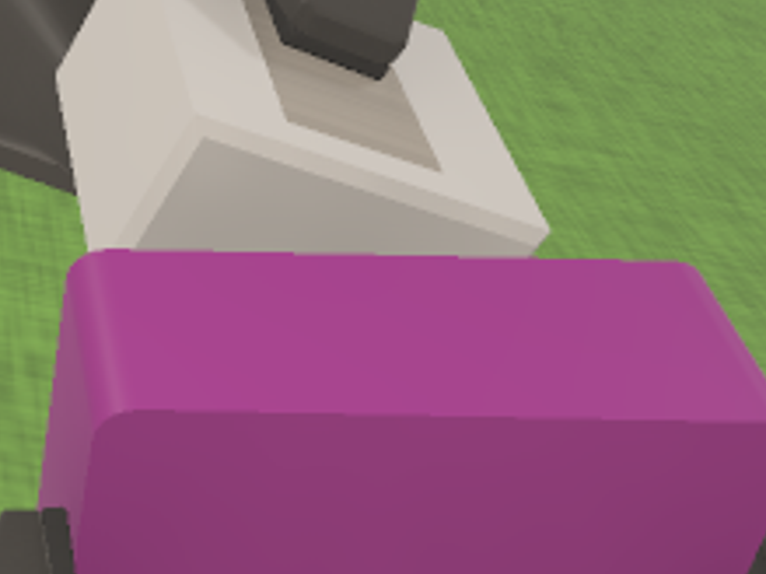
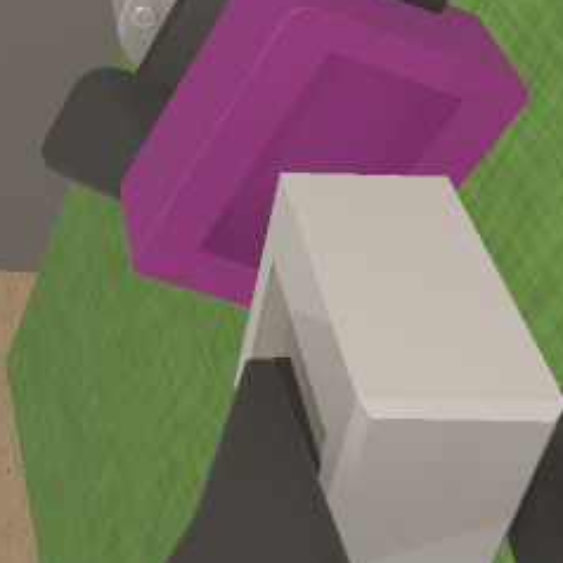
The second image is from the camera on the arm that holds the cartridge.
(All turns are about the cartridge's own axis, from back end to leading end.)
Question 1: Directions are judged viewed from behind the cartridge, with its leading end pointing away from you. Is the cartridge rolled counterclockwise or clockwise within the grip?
clockwise

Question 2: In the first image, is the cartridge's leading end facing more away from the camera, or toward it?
toward

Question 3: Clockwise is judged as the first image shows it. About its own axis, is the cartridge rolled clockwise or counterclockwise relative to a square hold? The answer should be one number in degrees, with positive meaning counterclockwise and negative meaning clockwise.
2

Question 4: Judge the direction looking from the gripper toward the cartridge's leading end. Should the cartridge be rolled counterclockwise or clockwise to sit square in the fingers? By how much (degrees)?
2 degrees counterclockwise

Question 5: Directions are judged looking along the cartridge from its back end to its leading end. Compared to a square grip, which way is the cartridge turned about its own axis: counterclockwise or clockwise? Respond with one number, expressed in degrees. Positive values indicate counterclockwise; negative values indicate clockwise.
-2

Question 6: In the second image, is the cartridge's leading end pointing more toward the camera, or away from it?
away
